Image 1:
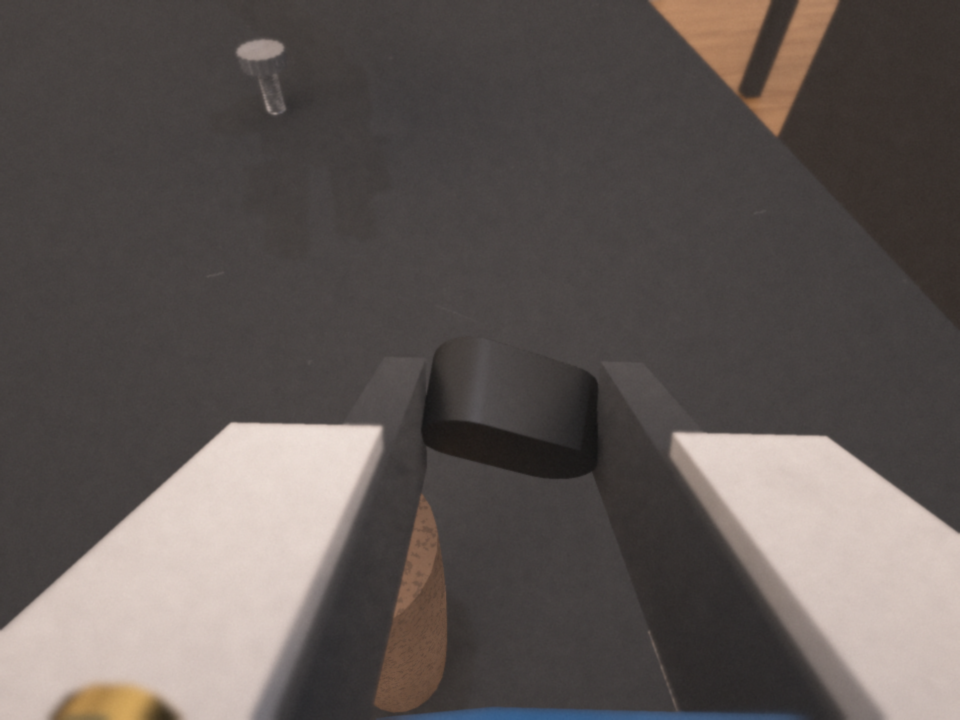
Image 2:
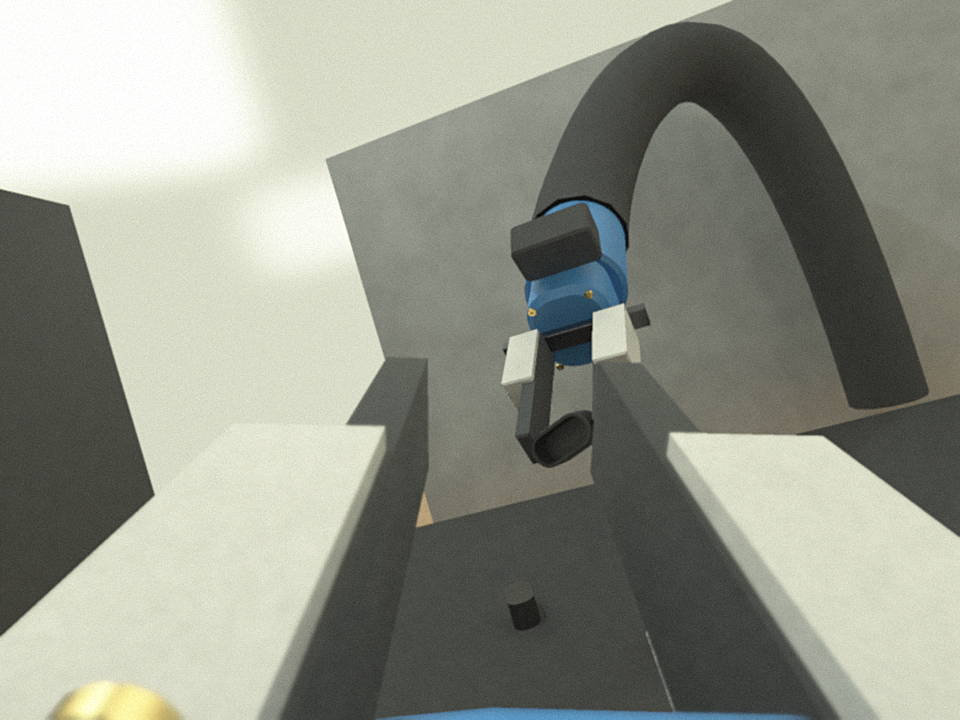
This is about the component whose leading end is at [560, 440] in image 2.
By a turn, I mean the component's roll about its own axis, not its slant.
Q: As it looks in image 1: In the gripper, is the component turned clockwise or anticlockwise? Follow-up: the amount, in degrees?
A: Clockwise, 21.9°

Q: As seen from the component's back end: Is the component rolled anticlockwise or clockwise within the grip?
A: Clockwise

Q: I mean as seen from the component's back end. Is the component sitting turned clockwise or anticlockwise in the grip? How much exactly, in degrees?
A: Clockwise, 21.9°

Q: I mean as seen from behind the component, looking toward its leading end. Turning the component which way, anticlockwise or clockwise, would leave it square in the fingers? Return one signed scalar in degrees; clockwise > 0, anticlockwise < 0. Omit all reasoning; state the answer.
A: -21.9
